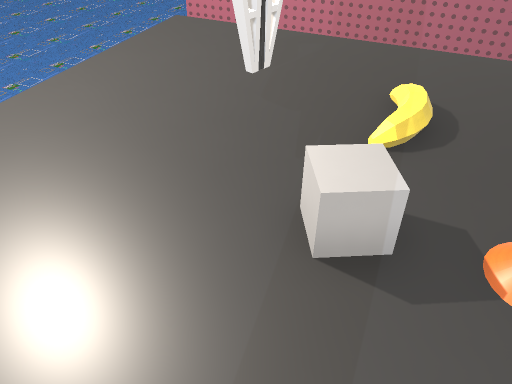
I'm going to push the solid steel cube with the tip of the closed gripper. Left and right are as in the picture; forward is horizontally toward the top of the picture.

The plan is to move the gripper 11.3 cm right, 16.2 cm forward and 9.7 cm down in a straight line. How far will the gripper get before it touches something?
All the way
